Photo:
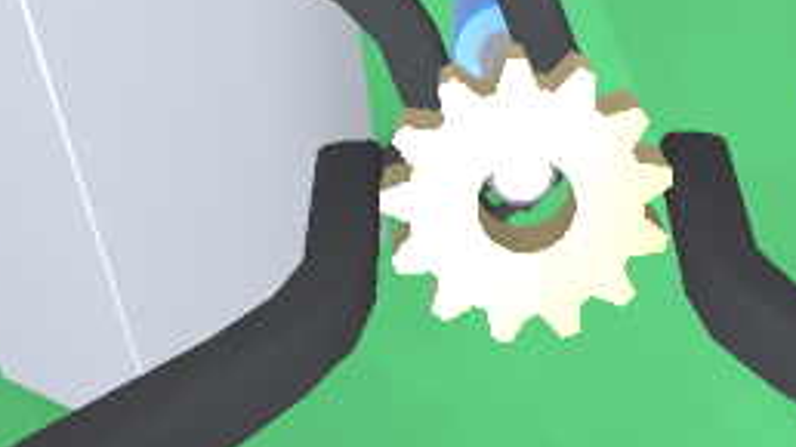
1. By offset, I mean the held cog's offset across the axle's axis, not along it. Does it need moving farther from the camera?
No.
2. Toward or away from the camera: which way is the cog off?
Away from the camera
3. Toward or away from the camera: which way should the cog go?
Toward the camera
